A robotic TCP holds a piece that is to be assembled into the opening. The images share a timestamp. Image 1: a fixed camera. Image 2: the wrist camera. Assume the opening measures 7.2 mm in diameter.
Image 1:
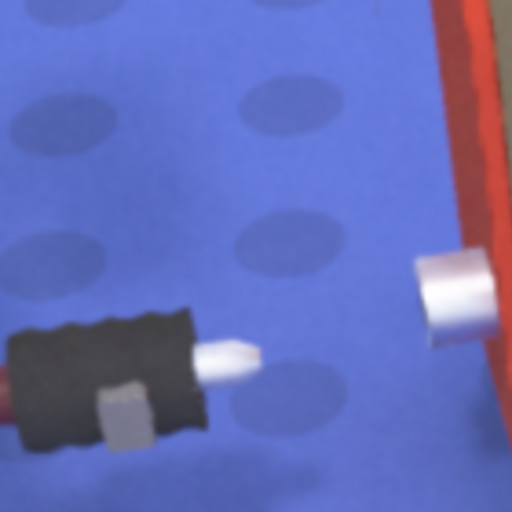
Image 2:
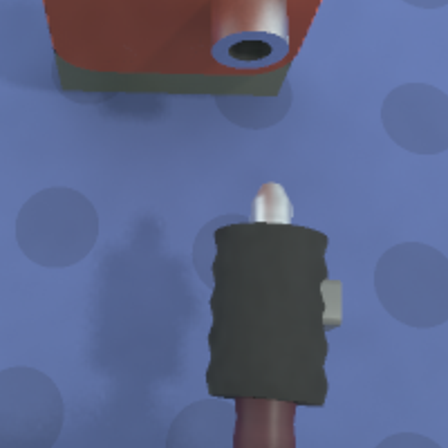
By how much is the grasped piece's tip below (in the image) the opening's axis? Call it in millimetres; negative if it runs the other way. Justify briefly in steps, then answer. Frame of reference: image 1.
Tip at (260, 359), opening at (423, 304)
Gap along the axis ≈ 23.9 mm
Pushed straight in, it lands at (428, 329)
Its miss has a component of 25.8 px down in the image
Scale that way ≈ 6.93 px/mm
Offset = 25.8 / 6.93 = 3.7 mm
Answer: 3.7

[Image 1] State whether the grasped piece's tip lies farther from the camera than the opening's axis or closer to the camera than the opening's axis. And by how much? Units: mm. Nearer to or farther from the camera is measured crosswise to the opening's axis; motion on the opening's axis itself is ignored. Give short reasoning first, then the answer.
Image 1: tip at (260, 359), opening at (423, 304)
Image 2: tip at (271, 186), opening at (249, 50)
Let g be the gap along the axis, d the offset away from image 1's camera, and s the offset downward in image 1
s ≈ 3.7 mm
In image 1 it looks 23.8 mm out along the axis: 1.0 g + 0.05 d = 23.8
In image 2 it looks 2.8 mm across the axis (right is positive): -0.86 d + 0.5 s = 2.8
Solving: g = 23.9 mm, d = -1.1 mm
Answer: 1.1 mm closer

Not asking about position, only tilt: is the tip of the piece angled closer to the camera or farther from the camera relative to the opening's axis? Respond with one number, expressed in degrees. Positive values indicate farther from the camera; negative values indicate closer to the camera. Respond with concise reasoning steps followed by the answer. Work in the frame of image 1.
If it were straight, the piece would be seen about 90° from end-on
It's seen about 93° from end-on
Its back end leans 93 - 90 = 3° farther from the camera, so its tip points closer to the camera
Answer: -3

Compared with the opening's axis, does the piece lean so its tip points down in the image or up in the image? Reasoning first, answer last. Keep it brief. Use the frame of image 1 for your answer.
Tip at (260, 359)
30 mm back along its center line: (42, 390)
If it were straight, that would be at (43, 399)
The difference has a component of 9.1 px up in the image
At about 7.14 px/mm, that's 9.1 / 7.14 = 1.3 mm
Its back end leans asin(1.3 / 30) = 2° that way, so its tip points down in the image
Answer: Down

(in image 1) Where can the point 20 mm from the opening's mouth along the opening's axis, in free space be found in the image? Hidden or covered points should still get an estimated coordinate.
(283, 329)

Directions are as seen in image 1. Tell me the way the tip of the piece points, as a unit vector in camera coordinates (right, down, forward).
[0.97, -0.14, 0.19]

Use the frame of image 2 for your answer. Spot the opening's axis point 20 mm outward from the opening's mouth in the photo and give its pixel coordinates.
(253, 158)

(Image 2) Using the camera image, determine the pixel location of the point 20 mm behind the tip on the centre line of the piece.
(268, 309)

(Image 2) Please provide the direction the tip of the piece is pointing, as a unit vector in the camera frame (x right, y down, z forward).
[0.10, -0.93, 0.35]

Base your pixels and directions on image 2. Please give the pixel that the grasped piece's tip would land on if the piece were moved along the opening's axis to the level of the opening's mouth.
(266, 57)

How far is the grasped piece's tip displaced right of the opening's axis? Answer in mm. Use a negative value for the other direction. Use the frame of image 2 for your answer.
2.8
